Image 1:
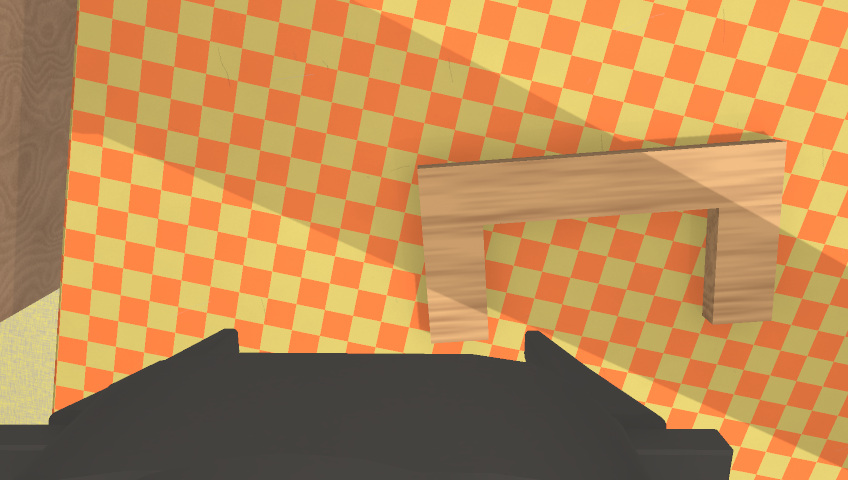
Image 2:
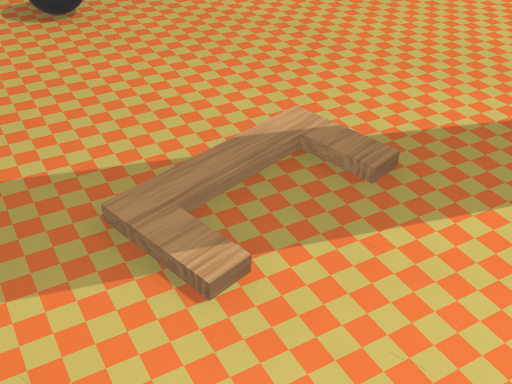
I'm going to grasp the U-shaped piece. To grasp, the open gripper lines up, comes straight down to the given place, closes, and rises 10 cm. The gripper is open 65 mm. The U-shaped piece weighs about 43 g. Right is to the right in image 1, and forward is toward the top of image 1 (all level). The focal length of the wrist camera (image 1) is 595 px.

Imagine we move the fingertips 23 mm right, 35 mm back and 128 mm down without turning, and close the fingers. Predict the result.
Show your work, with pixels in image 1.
Open fingertips: [383, 290] and [527, 291]
Their height above the table: 6 mm
Way in: clear.
The fingers overlap it by 4 mm from their tips.
Width at the pads: 26 mm
Once gripped, the pads press on it about 5° from head-on.
Weight: about 43 g
Center of mass: [597, 221], 69 mm horizontally from the middle of where it's gripped
The pads can hold that.
Answer: It's held firmly, and lifts cleanly.
